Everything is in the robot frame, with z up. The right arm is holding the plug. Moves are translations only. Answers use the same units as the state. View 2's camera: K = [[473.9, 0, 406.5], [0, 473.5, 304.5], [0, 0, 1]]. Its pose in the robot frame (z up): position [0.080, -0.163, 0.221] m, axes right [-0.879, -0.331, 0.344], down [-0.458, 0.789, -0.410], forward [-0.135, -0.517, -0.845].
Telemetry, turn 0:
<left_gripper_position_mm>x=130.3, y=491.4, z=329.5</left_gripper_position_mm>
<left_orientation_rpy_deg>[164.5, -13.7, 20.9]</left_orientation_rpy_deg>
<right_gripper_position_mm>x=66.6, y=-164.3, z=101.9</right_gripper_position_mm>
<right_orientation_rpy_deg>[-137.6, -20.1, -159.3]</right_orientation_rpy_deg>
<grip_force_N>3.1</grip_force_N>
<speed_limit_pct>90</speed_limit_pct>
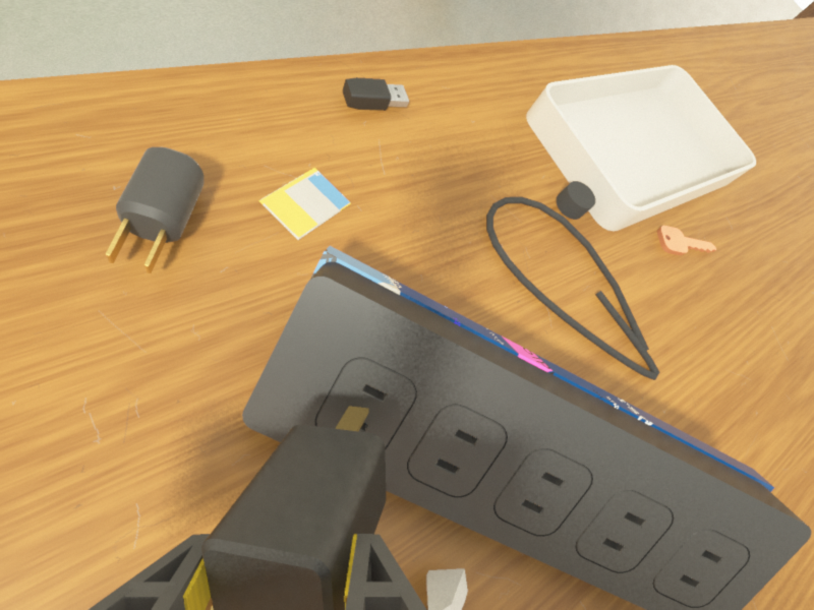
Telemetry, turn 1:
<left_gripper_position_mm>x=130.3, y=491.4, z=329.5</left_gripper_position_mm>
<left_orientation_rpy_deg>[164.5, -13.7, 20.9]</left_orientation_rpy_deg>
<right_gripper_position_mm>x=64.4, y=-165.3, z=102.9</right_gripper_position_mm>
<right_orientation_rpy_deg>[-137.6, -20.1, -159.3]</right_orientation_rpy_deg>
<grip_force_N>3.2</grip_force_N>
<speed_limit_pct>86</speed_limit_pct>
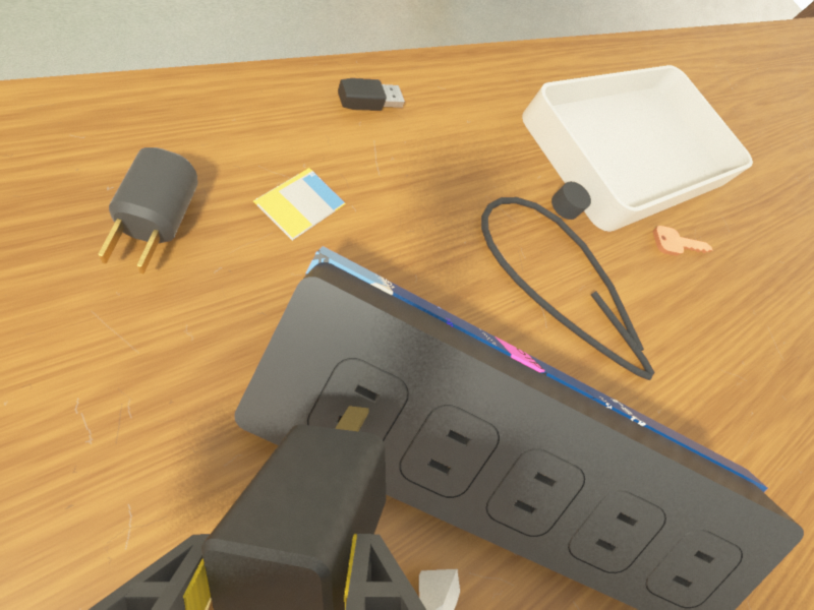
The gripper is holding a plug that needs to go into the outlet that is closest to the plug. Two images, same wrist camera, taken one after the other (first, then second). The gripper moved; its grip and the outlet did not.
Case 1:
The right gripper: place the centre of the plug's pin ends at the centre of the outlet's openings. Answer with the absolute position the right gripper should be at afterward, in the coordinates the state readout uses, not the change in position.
x=66.8, y=-170.9, z=99.6

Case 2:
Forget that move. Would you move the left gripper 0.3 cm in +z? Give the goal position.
x=130.3, y=491.4, z=332.5
